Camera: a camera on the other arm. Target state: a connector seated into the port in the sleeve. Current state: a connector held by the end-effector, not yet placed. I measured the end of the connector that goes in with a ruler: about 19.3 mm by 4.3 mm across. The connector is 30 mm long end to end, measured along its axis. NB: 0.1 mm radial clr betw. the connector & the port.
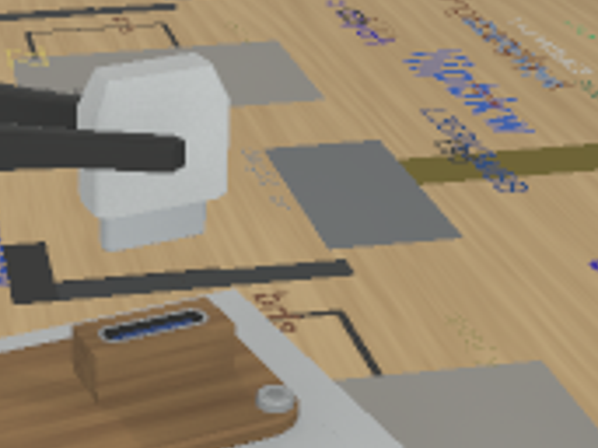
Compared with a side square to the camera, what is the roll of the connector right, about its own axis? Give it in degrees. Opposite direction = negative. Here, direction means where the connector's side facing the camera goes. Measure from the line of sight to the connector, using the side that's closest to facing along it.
+23.5
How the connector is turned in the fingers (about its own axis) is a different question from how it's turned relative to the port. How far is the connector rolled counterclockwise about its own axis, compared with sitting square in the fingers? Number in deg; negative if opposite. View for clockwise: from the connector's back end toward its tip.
+22.2
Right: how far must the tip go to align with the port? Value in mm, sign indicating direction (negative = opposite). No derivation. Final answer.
0.0
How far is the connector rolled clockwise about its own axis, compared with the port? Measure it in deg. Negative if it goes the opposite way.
0.0
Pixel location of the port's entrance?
(153, 325)
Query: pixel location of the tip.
(153, 238)
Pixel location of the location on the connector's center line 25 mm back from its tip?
(153, 96)
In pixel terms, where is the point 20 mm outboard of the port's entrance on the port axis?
(153, 223)
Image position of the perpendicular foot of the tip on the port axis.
(153, 238)
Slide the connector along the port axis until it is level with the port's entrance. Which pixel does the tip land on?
(153, 325)
